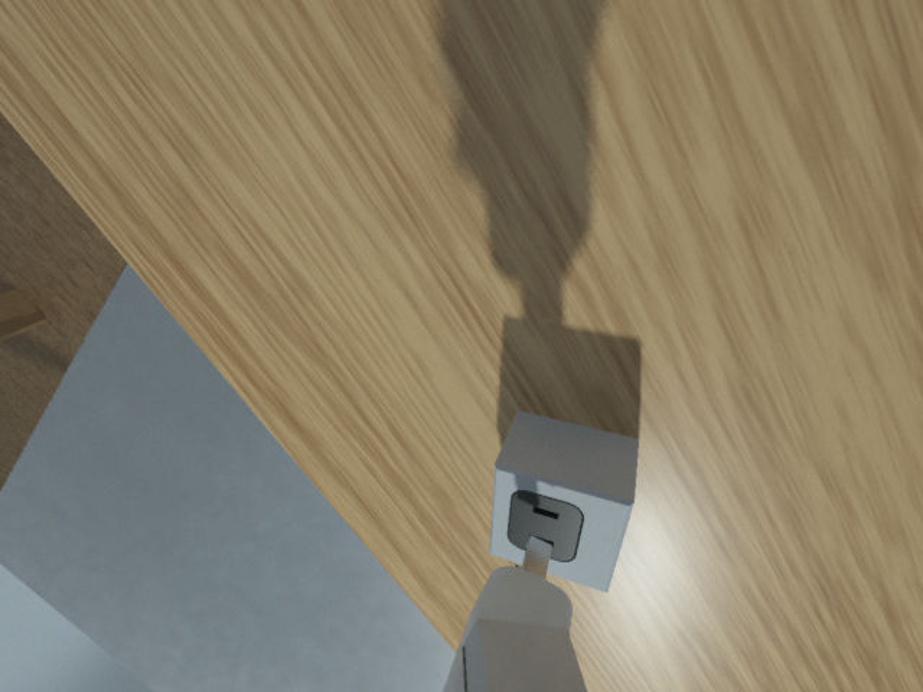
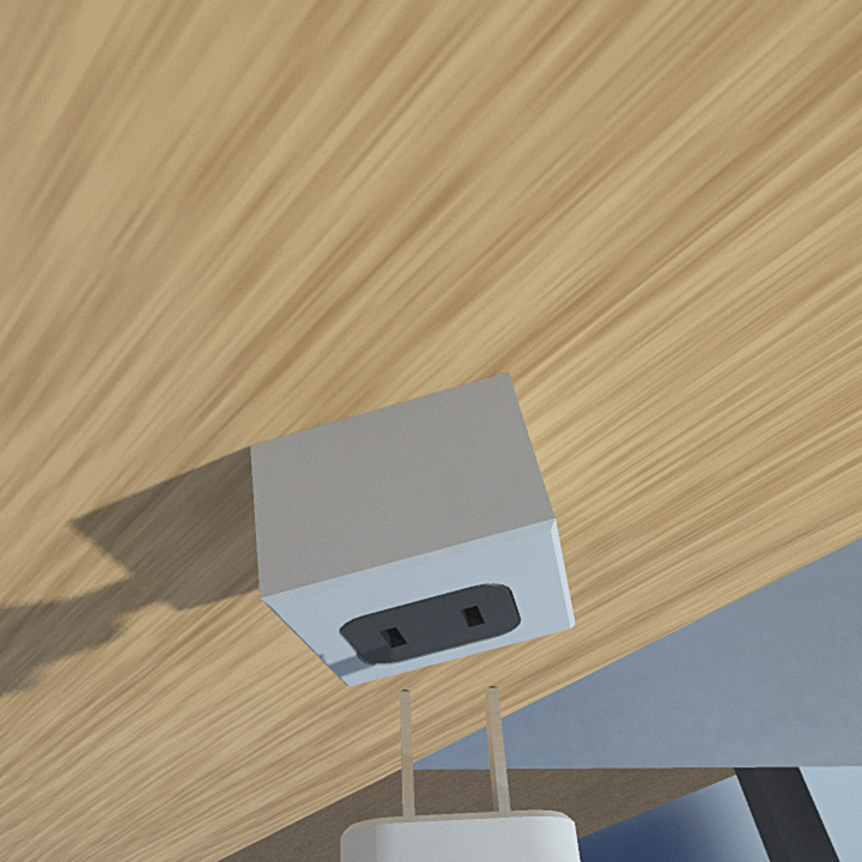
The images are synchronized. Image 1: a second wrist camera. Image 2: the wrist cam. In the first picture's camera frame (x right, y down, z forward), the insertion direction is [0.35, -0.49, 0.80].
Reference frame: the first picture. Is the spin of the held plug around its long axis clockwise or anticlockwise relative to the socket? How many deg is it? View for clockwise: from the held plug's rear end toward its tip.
clockwise, 14 deg
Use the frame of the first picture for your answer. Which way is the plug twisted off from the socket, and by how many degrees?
Clockwise, 14°
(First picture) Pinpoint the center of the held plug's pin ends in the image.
(532, 555)
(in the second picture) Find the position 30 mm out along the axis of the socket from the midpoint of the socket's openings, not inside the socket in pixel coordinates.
(474, 838)
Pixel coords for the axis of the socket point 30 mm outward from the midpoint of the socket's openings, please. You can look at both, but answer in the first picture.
(517, 624)
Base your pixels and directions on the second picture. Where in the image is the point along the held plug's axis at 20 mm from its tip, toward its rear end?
(457, 844)
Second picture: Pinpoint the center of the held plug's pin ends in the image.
(447, 694)
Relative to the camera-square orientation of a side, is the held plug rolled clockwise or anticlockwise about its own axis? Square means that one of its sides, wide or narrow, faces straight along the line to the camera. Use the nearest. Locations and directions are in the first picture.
clockwise
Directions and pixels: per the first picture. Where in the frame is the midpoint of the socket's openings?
(543, 527)
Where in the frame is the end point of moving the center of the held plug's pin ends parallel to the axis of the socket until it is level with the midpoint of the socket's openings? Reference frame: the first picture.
(540, 526)
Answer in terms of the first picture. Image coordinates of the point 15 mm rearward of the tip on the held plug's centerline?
(521, 601)
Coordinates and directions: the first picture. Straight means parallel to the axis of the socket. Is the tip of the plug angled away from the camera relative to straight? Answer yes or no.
yes
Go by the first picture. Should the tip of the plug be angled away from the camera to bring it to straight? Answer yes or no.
no
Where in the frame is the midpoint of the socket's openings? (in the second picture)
(433, 627)
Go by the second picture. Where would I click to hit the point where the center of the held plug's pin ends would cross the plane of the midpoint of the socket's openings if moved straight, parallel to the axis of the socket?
(434, 629)
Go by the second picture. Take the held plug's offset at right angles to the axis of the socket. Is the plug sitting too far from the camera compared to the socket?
Yes
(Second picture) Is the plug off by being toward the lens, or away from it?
Away from the lens, 1 mm.
